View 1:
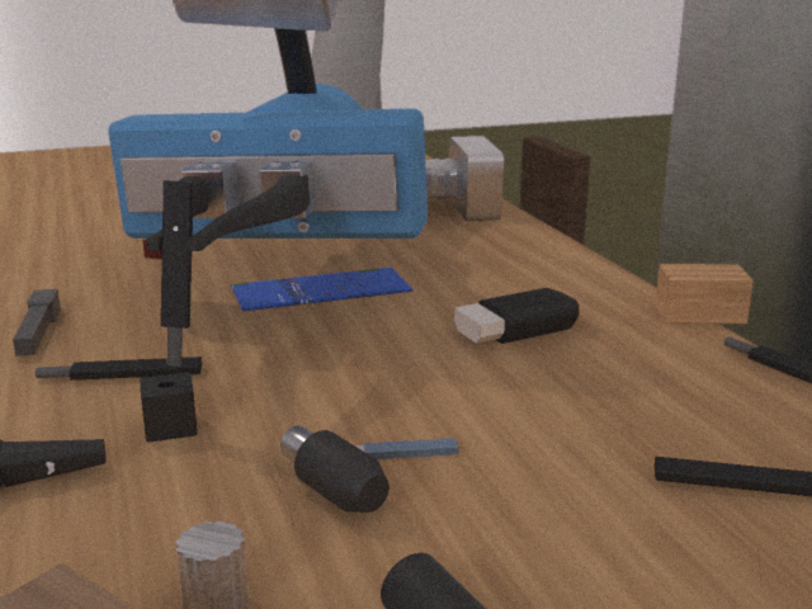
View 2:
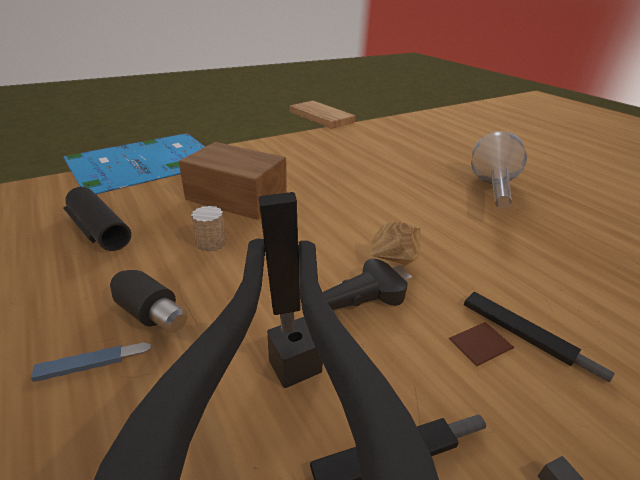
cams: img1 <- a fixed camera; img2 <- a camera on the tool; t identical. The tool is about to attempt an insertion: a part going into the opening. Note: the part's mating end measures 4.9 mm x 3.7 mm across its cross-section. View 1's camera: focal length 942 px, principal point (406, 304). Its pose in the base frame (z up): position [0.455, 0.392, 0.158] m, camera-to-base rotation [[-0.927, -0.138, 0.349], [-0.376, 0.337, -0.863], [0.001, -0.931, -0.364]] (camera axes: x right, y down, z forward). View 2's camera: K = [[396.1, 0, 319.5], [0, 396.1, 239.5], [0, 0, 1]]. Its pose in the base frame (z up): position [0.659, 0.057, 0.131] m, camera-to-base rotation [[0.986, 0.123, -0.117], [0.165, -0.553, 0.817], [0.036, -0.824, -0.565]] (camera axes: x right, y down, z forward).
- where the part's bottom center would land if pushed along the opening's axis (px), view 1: (176, 382)
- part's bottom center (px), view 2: (288, 329)
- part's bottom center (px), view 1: (174, 364)
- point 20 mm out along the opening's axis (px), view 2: (295, 297)

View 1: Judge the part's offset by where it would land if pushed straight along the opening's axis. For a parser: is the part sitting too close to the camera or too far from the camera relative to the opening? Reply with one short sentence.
It is too far from the camera.

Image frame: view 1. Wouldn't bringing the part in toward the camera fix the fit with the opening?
Yes

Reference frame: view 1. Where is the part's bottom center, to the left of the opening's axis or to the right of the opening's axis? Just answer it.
right

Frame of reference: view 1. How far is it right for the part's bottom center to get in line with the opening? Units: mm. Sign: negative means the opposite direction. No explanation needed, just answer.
-3.3

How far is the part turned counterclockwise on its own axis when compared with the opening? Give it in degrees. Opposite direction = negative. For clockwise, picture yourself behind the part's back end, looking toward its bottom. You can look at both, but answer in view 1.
-16

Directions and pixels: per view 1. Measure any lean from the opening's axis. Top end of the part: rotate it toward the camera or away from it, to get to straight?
Toward

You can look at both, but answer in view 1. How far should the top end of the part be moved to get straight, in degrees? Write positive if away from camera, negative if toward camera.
-10°
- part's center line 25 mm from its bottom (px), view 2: (284, 287)
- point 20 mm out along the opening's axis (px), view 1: (160, 330)
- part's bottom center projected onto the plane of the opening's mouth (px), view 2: (288, 341)
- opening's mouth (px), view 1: (166, 384)
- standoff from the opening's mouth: 6.7 mm
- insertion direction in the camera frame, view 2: [-0.04, 0.82, 0.57]
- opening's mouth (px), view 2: (295, 336)
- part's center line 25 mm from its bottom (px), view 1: (176, 291)
